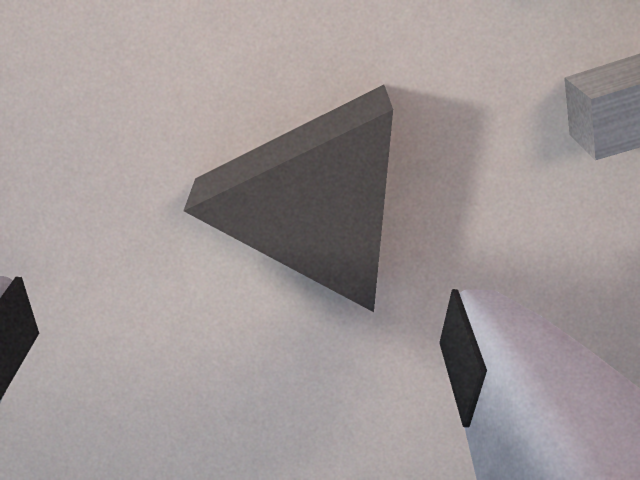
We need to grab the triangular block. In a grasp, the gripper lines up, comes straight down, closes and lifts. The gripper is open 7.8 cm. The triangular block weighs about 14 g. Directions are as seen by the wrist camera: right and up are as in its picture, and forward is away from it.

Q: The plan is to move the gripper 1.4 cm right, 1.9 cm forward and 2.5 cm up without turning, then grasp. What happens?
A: It's held firmly, and lifts cleanly.

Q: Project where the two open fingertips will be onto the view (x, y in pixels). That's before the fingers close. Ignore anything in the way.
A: [139, 183] and [486, 195]

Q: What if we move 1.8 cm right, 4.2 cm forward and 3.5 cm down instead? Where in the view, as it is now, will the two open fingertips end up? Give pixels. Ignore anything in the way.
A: [183, 419] and [476, 424]

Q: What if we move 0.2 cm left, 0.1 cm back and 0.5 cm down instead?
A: [15, 330] and [433, 341]

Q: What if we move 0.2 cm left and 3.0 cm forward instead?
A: [90, 290] and [410, 299]

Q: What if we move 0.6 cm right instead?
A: [62, 304] and [474, 315]
